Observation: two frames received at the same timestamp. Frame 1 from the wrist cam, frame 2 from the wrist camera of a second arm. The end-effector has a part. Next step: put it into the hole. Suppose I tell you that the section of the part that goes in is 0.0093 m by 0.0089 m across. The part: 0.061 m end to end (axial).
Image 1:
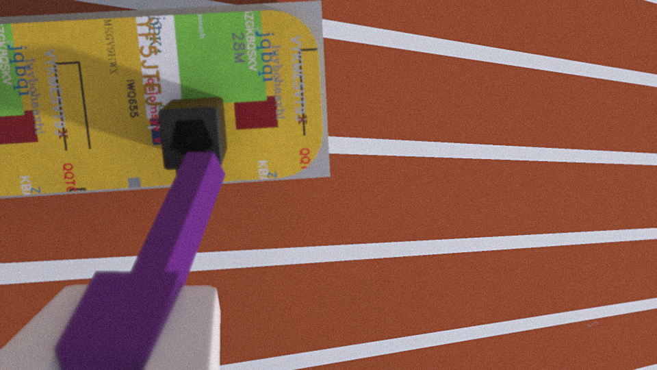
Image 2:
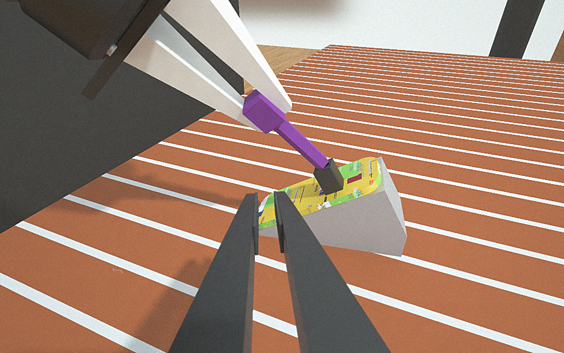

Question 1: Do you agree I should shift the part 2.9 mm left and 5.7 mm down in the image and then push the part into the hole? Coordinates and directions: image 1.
Not yet. That move goes the wrong way. Tilt the part's rear end 8° right and 19° up in the image, pivoting on its leading end. Move the part 2.9 mm left and 5.7 mm up in the image. Then push it straight in.
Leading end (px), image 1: (203, 168)
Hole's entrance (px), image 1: (190, 138)
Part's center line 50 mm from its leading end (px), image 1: (133, 333)
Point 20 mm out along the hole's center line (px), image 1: (179, 157)
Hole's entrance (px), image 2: (322, 165)
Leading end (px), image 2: (322, 163)
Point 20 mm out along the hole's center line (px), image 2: (308, 139)
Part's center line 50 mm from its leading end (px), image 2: (266, 111)
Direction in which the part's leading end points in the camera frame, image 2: [0.66, 0.52, 0.54]
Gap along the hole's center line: 4.3 mm
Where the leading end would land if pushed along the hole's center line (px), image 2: (325, 168)
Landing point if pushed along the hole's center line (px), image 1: (204, 164)
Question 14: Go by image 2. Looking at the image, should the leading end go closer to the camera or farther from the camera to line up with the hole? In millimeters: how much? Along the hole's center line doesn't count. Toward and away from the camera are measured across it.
Farther, 6.3 mm
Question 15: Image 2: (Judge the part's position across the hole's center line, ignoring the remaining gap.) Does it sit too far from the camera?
No.
